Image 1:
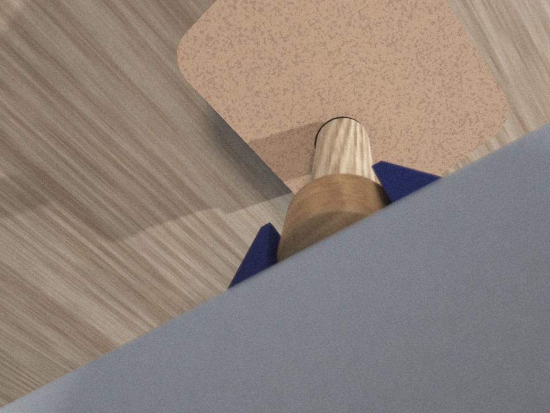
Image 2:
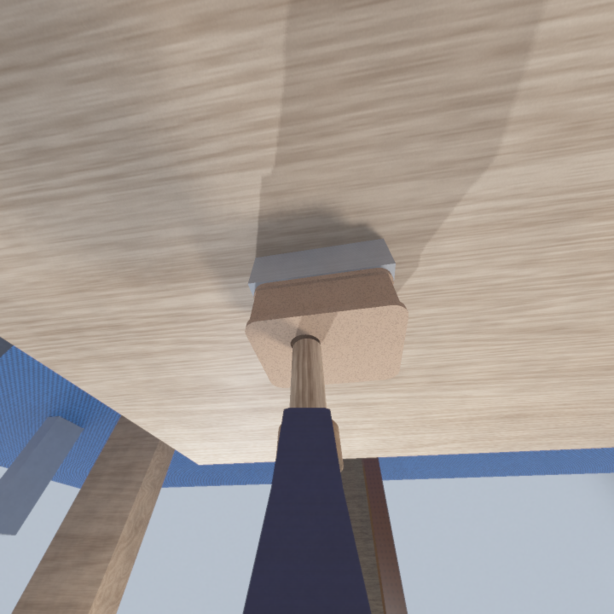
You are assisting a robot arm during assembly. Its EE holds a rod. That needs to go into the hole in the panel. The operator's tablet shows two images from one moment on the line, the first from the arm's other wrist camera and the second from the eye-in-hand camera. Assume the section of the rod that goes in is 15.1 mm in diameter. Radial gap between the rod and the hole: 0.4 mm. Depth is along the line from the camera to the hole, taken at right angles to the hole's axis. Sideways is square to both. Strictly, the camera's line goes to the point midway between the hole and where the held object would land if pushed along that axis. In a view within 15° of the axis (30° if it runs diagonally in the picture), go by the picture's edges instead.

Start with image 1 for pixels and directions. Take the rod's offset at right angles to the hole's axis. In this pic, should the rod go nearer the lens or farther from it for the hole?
Farther
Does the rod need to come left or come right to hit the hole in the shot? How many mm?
Left, 0.7 mm
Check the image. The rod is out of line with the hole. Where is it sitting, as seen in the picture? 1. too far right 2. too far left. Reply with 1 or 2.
1
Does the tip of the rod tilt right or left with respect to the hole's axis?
Right
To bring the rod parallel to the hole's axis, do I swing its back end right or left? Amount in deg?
9° right
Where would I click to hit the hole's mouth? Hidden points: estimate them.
(340, 143)
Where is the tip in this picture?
(342, 140)
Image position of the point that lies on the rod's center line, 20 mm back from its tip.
(342, 169)
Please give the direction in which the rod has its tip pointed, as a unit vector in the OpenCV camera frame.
[0.15, -0.50, 0.85]
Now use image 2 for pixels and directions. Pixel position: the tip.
(306, 346)
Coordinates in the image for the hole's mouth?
(305, 344)
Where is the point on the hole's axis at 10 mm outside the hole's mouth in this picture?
(305, 360)
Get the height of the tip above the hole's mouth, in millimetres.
1.1
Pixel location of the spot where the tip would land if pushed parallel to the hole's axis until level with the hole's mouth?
(306, 345)
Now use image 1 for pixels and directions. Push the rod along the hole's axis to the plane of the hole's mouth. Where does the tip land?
(342, 139)
